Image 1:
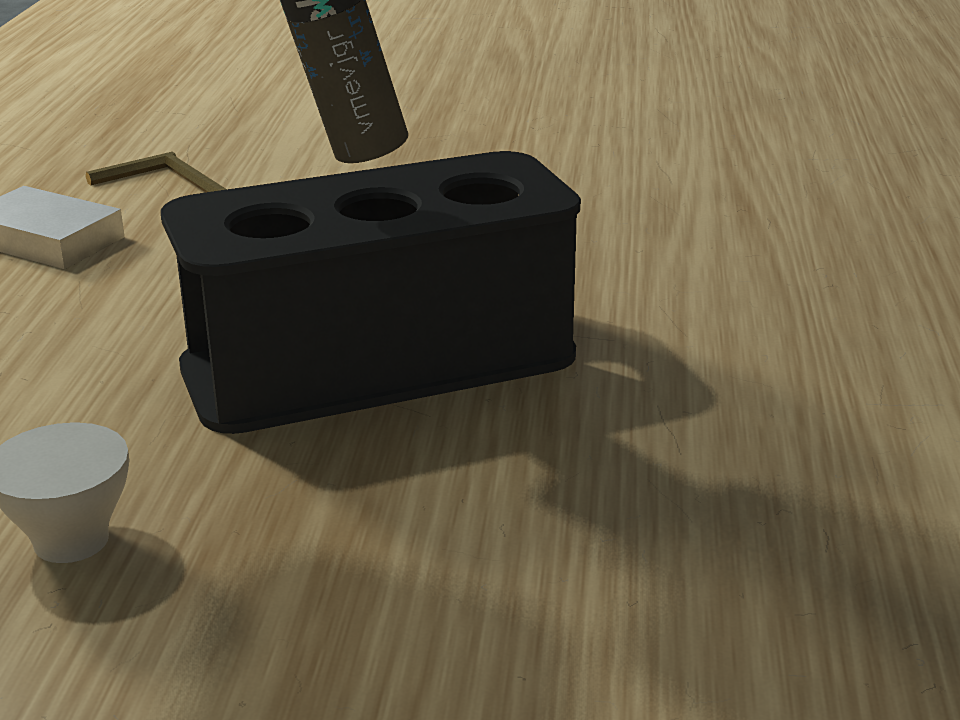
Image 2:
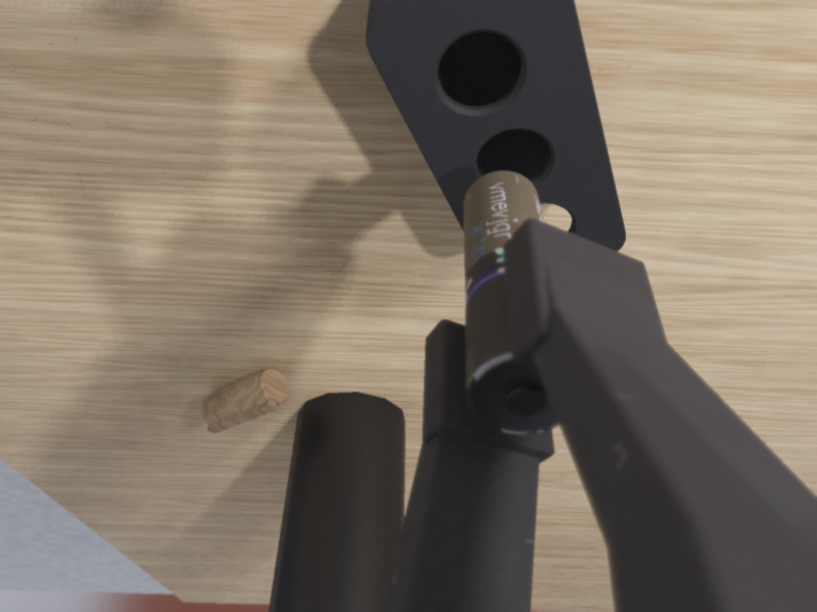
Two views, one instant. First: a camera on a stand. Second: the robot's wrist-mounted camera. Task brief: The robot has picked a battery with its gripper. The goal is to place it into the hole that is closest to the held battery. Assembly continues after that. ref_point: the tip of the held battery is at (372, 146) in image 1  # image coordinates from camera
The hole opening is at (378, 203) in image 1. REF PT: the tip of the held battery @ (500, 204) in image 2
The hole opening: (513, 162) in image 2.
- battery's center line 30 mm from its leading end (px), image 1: (331, 26)
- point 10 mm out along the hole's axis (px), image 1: (376, 165)
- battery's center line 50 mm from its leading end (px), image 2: (517, 335)
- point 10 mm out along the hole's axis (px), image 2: (517, 187)
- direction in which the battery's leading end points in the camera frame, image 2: [0.07, -0.60, 0.80]
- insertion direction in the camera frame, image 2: [0.01, -0.79, 0.62]
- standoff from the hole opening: 16.6 mm
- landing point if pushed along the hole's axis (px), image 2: (495, 162)
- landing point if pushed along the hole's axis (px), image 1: (375, 211)
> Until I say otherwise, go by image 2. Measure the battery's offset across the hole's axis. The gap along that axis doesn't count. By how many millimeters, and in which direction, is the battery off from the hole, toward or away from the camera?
1.3 mm toward the camera
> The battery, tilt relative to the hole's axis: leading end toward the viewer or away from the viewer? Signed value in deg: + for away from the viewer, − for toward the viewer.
15
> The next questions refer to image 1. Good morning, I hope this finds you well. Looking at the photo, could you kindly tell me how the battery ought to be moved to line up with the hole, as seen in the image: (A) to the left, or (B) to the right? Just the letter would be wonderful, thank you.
B
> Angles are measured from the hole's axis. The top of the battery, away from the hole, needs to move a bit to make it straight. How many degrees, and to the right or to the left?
15° to the right
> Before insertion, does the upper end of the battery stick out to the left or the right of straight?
left
